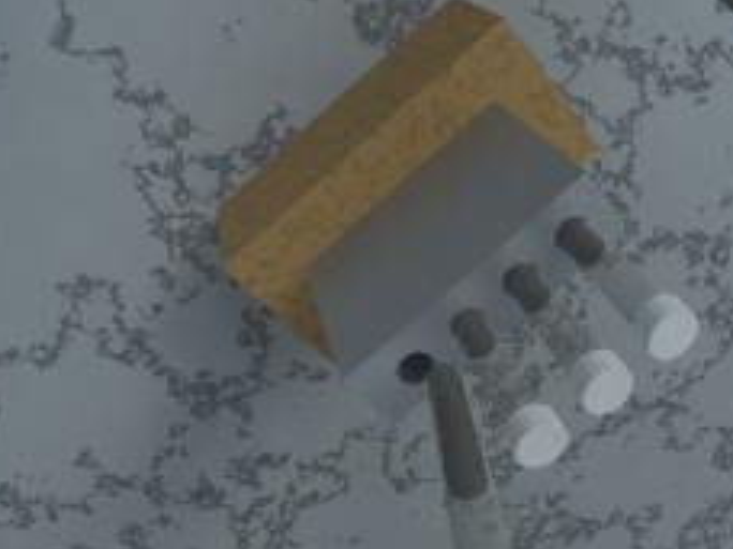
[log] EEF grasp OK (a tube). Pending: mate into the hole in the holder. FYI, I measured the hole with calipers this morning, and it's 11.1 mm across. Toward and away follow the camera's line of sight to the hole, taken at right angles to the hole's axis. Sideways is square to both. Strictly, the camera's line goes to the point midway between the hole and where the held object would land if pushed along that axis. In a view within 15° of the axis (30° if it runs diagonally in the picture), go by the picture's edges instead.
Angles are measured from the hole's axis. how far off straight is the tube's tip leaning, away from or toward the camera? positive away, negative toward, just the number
+9°
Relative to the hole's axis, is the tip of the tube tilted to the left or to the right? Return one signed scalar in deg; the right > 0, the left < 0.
7
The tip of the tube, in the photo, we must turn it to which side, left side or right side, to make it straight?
left
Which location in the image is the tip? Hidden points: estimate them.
(440, 362)
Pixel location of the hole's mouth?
(416, 368)
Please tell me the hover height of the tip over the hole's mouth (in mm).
9 mm
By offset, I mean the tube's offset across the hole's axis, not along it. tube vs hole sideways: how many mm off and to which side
7 mm, right
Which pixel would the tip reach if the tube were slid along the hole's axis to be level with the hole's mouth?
(431, 344)
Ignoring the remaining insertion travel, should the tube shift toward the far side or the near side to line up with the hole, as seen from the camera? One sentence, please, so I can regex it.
It should shift toward the far side.
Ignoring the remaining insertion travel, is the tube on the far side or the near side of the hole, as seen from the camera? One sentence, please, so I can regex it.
It is on the near side.
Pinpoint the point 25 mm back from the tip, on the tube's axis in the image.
(452, 412)
